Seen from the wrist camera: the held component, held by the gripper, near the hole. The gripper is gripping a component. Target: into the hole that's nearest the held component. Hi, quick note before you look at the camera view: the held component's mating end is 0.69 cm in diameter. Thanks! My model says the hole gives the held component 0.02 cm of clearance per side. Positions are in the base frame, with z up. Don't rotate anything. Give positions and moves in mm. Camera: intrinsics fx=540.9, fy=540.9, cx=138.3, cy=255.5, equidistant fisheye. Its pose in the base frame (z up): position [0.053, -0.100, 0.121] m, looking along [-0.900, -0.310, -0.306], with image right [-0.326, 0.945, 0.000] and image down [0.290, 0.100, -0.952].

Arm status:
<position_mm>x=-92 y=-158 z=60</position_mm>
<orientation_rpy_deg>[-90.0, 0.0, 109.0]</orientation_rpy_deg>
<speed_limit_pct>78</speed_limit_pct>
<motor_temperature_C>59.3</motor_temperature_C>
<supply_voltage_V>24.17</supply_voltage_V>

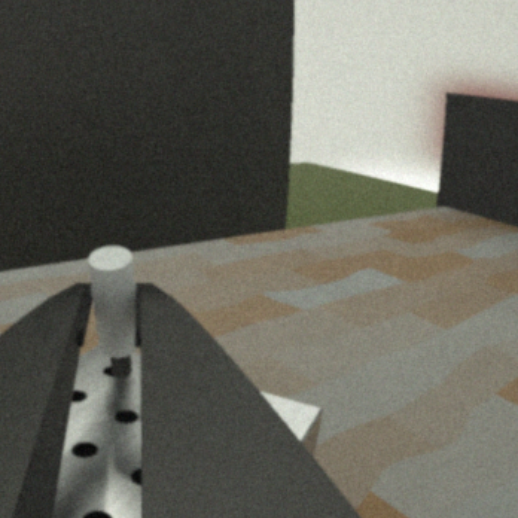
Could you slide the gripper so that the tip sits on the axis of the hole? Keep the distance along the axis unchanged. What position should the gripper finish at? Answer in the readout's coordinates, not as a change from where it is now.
x=-93 y=-161 z=60
